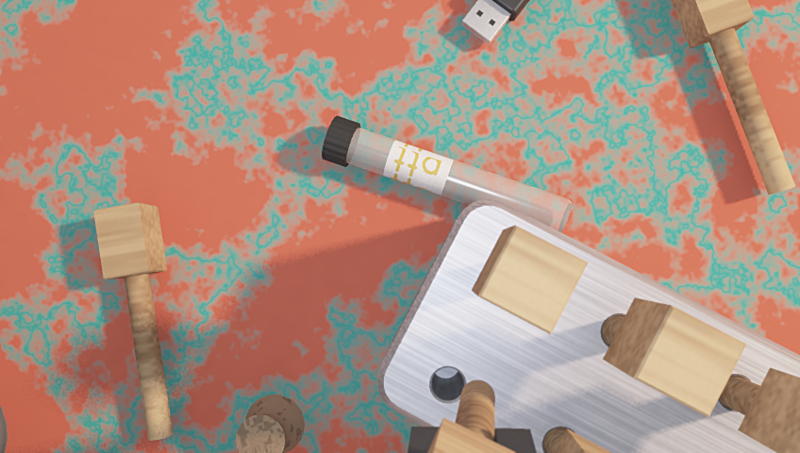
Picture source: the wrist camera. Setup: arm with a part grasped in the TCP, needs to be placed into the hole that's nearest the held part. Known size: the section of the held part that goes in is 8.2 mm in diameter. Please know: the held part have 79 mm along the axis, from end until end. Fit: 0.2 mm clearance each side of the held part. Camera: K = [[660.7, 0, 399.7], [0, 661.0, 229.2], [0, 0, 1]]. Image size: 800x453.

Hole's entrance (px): (447, 384)
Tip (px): (478, 396)
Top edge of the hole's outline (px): (447, 368)
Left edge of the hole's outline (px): (431, 384)
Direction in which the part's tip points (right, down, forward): [0.15, 0.01, 0.99]
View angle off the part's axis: 14 degrees
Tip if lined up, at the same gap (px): (448, 393)
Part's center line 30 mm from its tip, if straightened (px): (488, 428)
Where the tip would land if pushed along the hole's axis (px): (475, 387)
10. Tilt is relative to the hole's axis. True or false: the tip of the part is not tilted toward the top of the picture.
False
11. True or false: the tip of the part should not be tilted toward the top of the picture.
True
